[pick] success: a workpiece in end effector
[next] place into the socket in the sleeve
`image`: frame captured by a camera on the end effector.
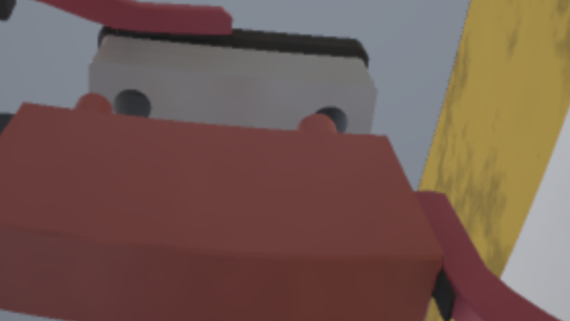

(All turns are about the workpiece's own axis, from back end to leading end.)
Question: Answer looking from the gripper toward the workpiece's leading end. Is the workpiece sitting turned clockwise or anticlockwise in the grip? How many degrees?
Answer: 5° clockwise
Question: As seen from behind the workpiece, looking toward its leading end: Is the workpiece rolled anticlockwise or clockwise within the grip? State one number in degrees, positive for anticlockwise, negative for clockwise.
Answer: -5
